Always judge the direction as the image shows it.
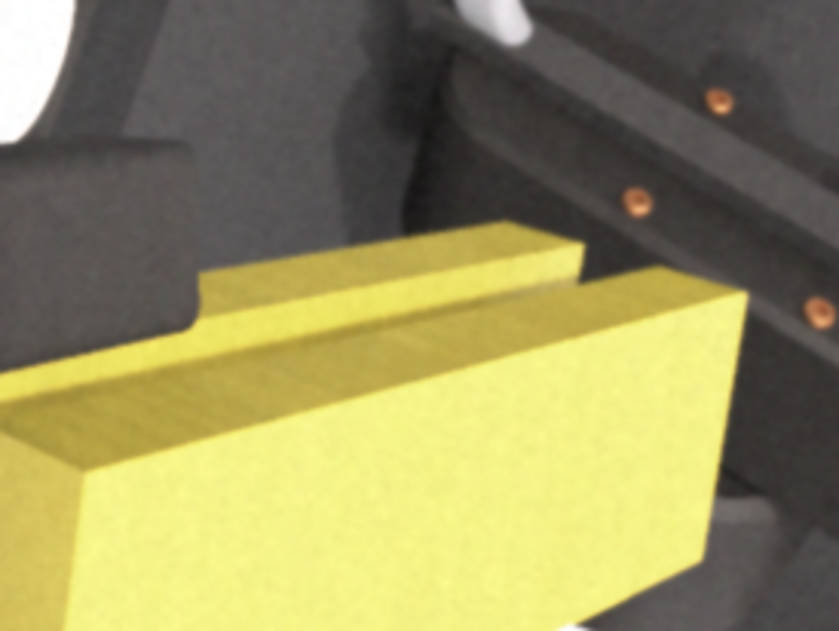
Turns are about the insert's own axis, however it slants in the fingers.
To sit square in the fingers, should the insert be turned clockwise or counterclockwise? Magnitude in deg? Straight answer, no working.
10.2° counterclockwise
